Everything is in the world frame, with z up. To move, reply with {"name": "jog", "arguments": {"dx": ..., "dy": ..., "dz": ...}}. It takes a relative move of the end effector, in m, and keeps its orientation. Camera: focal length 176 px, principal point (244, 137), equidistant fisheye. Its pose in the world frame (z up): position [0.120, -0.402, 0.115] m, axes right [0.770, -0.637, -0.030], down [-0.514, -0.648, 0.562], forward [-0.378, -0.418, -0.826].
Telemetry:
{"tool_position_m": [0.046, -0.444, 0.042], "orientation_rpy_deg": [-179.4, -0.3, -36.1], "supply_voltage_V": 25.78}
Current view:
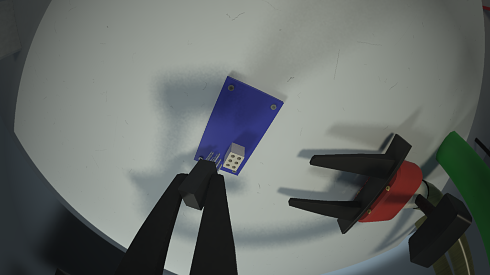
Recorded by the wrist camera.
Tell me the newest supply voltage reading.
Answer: 25.78 V

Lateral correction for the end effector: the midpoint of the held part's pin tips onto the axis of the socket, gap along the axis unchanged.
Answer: {"name": "jog", "arguments": {"dx": 0.003, "dy": -0.014, "dz": 0.000}}
